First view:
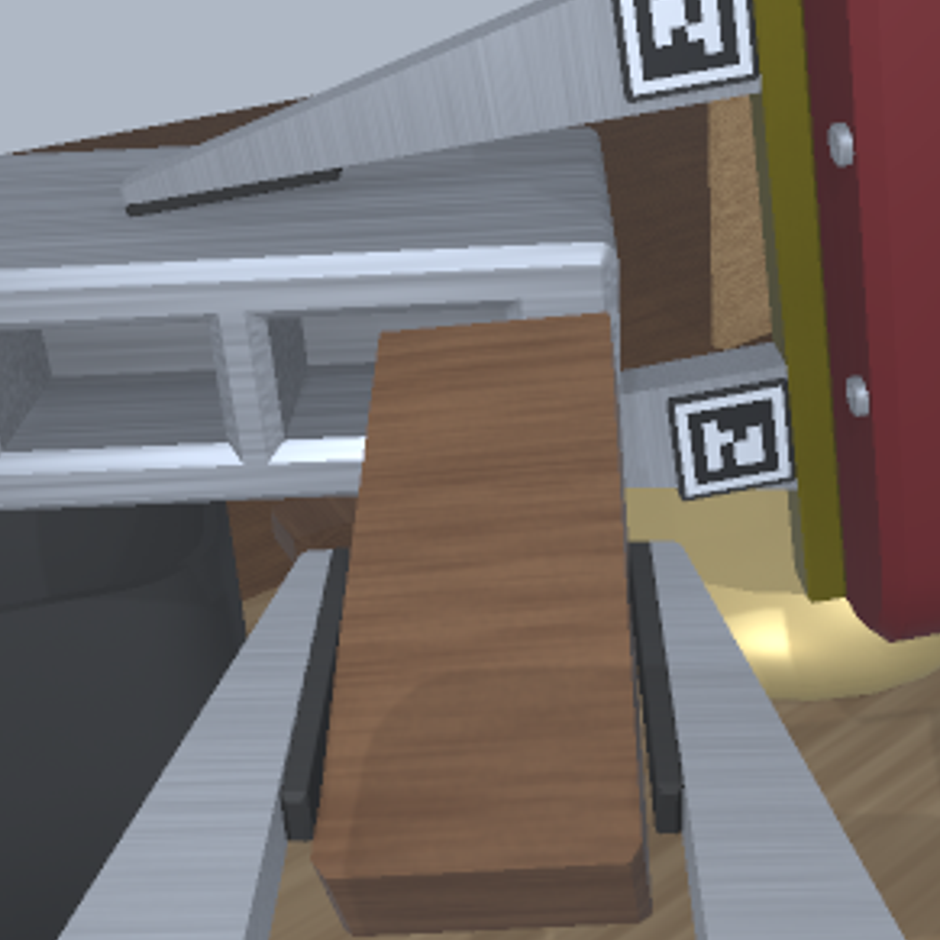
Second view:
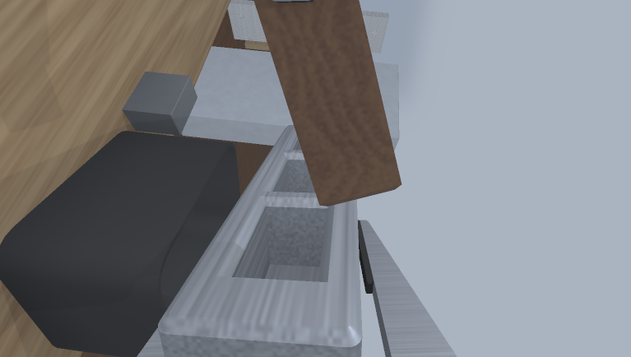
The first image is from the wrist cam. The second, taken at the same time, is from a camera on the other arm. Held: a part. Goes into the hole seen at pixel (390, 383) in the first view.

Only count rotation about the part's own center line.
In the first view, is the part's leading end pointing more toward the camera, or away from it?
Away
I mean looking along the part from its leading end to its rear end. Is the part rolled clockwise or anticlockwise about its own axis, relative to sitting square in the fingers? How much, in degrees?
5.5° clockwise
